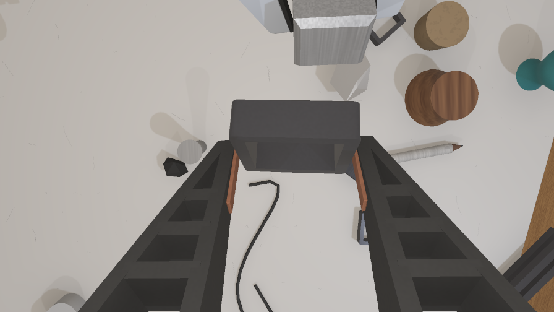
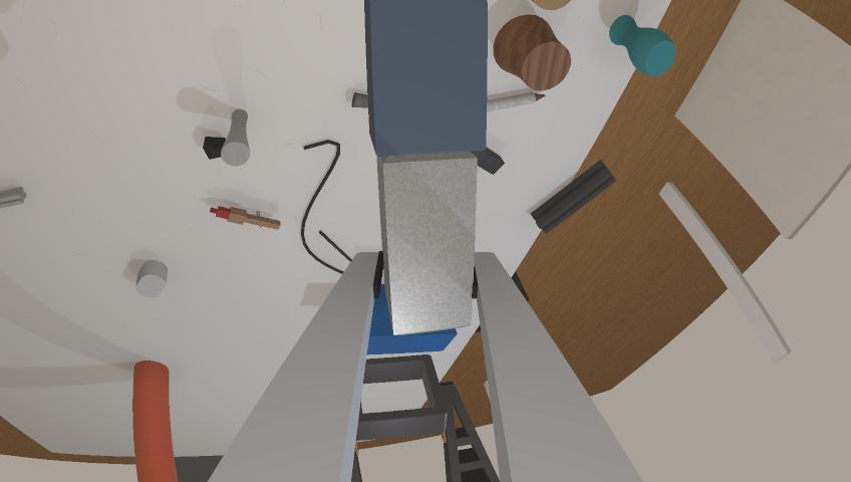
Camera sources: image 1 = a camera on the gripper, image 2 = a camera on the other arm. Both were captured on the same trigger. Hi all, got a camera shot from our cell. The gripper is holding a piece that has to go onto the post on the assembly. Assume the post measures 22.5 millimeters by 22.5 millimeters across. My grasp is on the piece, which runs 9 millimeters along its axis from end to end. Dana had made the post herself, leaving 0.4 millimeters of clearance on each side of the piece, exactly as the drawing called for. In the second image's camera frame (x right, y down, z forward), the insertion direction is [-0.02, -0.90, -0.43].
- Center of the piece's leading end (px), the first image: (295,124)
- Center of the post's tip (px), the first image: (331,47)
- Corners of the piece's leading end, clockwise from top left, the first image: (231,98), (360,100), (344,144), (248,142)
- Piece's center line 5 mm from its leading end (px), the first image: (294,142)
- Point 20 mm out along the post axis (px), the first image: (335,108)
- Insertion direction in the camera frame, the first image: [-0.01, -0.96, 0.30]
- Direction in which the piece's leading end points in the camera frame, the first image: [0.05, -0.96, 0.29]
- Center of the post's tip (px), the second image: (425,313)
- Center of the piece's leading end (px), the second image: (394,385)
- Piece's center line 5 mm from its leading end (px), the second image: (395,395)
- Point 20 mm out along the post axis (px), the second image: (426,362)
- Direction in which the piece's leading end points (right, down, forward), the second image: [0.04, -0.91, -0.42]
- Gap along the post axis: 25.9 mm
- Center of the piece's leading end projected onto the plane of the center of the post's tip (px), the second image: (390,323)
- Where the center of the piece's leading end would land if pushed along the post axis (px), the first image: (293,43)
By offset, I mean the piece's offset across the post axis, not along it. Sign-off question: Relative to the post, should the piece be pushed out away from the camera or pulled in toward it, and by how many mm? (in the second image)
Out away from the camera, 4.2 mm
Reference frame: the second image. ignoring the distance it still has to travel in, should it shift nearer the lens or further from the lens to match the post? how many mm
further from the lens, 4.2 mm
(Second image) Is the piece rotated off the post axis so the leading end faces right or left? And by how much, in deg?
3 deg right
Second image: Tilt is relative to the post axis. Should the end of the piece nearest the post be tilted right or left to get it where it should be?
left
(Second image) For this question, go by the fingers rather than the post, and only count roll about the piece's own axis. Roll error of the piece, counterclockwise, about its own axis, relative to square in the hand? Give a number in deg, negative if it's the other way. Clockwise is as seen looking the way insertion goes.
0
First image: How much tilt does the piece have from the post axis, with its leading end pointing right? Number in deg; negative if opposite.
3
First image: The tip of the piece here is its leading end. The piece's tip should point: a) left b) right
a
